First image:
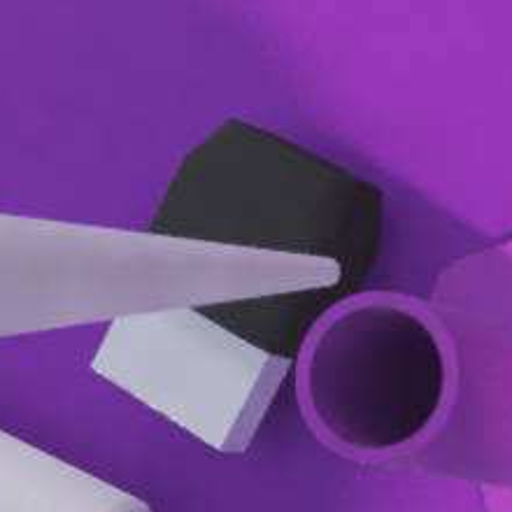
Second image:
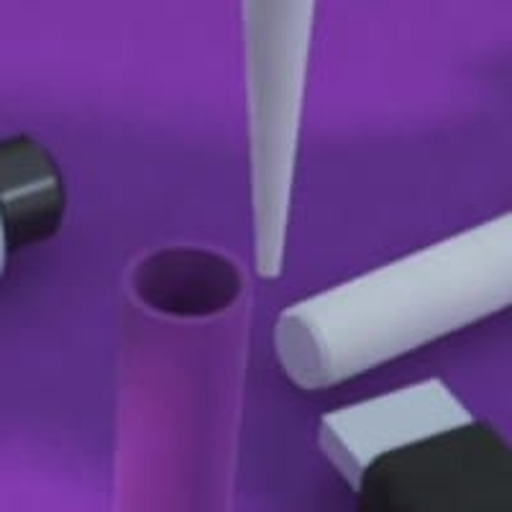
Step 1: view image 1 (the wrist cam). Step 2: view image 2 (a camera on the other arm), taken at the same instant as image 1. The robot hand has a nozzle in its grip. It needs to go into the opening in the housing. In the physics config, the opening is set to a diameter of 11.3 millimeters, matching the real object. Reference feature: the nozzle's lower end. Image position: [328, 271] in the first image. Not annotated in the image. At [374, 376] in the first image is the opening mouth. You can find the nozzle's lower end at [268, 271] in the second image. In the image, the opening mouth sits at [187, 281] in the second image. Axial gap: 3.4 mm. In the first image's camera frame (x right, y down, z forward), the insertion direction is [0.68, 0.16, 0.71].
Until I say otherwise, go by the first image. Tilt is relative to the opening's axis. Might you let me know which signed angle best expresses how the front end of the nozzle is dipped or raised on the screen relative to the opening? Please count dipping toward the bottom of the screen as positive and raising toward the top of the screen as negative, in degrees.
-9°
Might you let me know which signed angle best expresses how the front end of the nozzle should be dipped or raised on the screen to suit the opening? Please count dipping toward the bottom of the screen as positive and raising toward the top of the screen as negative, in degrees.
+9°
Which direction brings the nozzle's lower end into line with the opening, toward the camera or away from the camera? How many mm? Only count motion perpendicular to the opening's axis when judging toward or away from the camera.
Toward, 4.4 mm
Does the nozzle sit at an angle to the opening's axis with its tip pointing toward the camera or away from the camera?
Toward
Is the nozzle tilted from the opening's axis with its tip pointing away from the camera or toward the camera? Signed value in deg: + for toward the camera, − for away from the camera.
4
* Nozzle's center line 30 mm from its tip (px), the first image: [86, 274]
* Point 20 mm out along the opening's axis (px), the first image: [249, 348]
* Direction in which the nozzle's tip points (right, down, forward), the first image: [0.77, 0.01, 0.64]
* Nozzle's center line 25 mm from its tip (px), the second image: [277, 21]
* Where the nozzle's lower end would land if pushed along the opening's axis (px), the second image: [265, 298]
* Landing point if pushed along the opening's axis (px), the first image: [347, 277]
